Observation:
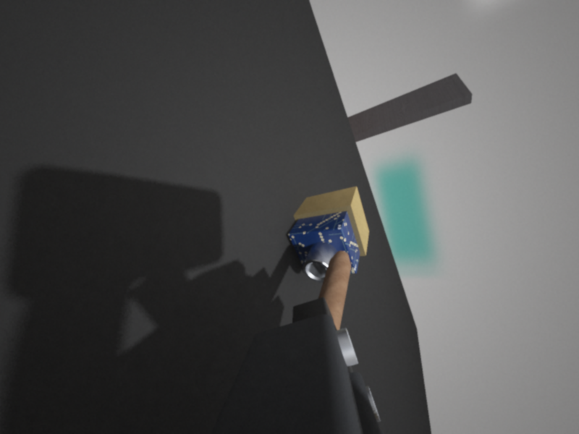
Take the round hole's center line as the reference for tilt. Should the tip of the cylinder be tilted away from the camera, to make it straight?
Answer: Yes
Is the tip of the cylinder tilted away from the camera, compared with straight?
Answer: No
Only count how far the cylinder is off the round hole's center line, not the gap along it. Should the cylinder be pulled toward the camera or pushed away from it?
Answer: pushed
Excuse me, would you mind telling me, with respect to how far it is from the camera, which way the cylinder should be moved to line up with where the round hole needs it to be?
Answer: Farther from the camera
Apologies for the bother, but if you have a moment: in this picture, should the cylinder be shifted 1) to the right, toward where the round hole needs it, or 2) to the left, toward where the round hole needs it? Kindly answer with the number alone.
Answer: 2
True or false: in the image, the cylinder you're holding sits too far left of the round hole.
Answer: False
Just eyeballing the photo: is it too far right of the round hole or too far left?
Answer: It's too far right.
